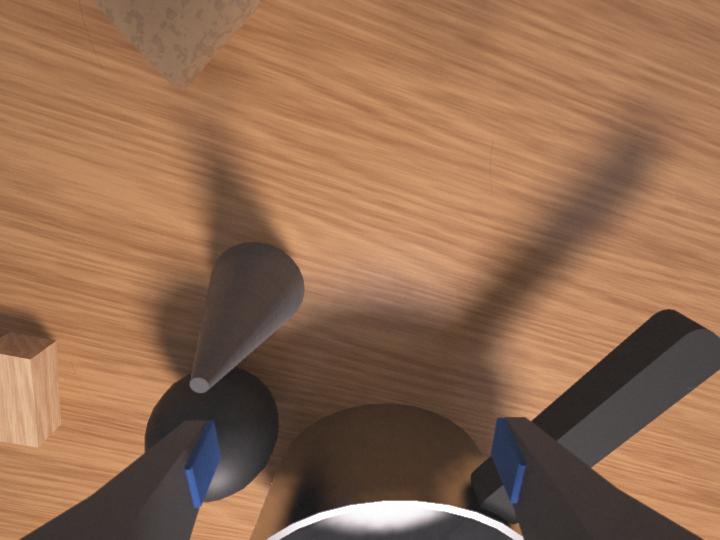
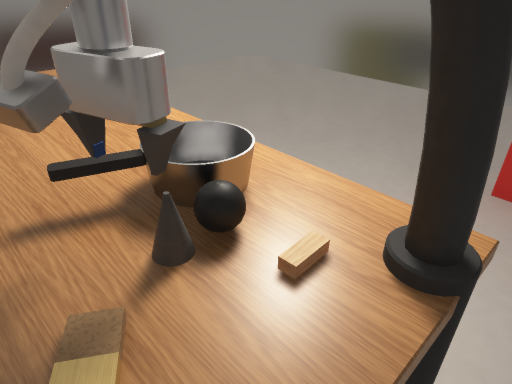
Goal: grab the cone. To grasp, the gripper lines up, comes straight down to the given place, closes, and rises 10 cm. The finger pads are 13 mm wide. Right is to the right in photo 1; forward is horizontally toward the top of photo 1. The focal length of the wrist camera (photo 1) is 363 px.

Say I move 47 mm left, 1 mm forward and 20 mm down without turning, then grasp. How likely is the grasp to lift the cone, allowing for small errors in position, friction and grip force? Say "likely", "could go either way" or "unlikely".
could go either way

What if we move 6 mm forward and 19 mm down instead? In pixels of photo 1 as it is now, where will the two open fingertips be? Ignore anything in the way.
(236, 373) and (473, 371)

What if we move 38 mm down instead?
(255, 353) and (455, 351)

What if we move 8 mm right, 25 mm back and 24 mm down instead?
(277, 437) and (483, 434)

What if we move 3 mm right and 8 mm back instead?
(234, 460) and (501, 456)

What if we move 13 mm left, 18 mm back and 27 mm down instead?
(214, 415) and (421, 413)

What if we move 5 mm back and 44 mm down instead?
(260, 353) and (450, 352)
